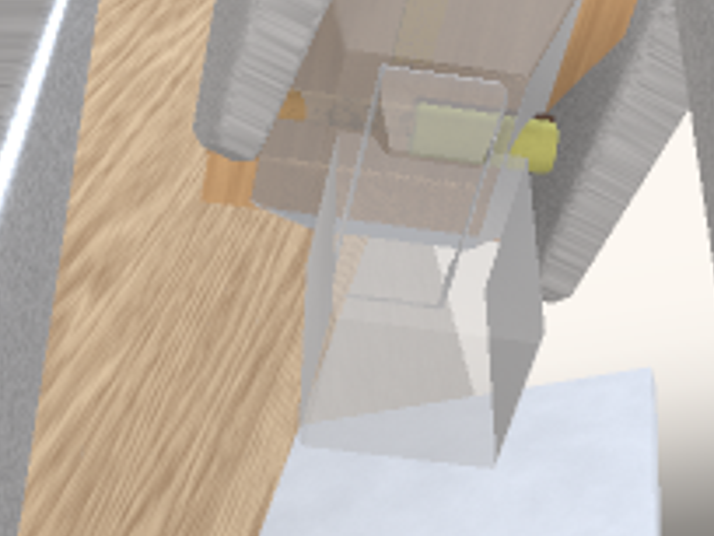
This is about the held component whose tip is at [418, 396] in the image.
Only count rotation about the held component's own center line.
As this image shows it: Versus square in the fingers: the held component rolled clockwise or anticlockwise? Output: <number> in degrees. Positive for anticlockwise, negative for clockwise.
24
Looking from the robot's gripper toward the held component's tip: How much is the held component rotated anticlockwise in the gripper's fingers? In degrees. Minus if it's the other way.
-24
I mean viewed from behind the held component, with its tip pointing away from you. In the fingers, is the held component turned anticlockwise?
No
